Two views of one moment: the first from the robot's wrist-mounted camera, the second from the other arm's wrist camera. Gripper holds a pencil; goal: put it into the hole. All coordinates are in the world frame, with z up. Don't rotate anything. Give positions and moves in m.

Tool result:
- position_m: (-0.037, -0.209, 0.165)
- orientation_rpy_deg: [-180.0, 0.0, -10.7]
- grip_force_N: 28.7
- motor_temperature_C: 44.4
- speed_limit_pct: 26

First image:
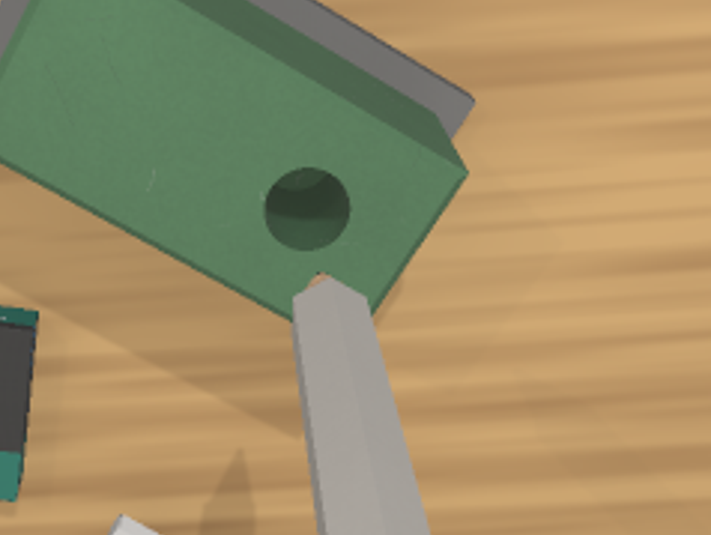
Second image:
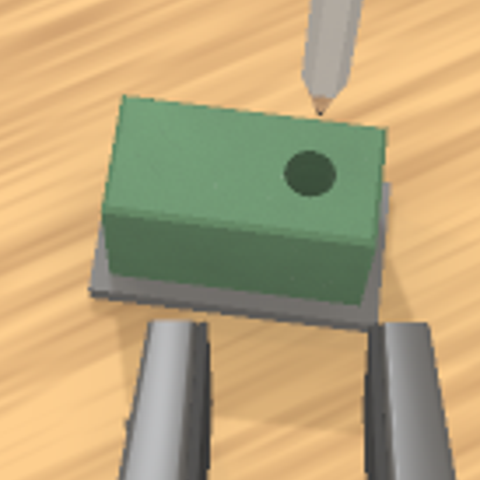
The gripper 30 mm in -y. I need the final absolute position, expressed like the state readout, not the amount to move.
(-0.037, -0.239, 0.165)
